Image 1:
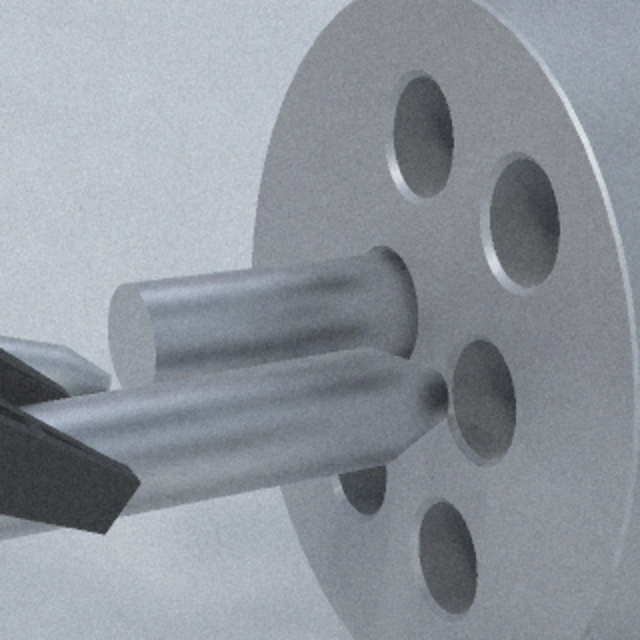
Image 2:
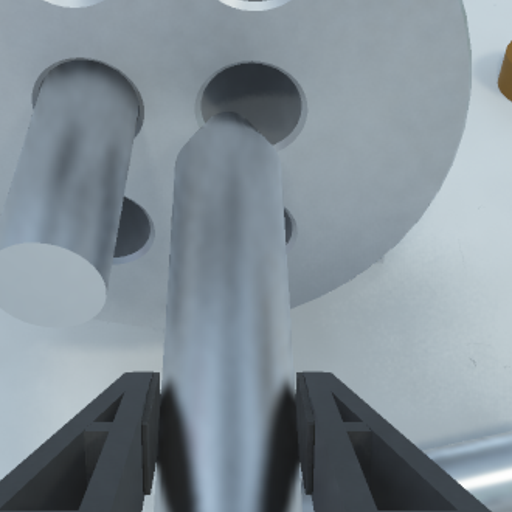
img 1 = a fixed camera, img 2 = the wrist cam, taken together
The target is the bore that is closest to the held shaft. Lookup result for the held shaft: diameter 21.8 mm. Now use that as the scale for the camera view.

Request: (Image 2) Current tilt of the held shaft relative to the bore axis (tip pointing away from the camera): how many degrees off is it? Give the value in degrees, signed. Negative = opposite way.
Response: -1
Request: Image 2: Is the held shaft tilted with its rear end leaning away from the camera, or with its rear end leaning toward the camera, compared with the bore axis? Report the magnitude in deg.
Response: 1 degree away
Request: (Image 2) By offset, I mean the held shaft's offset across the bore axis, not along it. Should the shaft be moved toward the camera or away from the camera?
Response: toward the camera
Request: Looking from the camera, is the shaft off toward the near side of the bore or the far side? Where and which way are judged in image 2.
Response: Far side
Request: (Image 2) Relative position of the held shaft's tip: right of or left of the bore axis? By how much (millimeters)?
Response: 4.8 mm left
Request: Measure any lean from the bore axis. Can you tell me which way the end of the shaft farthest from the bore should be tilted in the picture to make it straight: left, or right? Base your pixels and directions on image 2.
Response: Left
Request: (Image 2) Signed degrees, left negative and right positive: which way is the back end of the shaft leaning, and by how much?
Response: +2°
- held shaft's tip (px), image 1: x=433, y=395
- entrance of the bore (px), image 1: x=478, y=401
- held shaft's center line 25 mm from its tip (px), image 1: x=316, y=416
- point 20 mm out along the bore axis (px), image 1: x=384, y=415
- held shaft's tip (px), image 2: x=228, y=131
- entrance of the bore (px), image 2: x=251, y=111
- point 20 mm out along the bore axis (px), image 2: x=249, y=169
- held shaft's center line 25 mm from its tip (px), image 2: x=228, y=210
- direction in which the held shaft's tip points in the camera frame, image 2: [0.00, -0.77, 0.64]
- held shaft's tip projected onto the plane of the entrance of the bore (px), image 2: x=229, y=113
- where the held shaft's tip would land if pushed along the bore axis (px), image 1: x=464, y=390
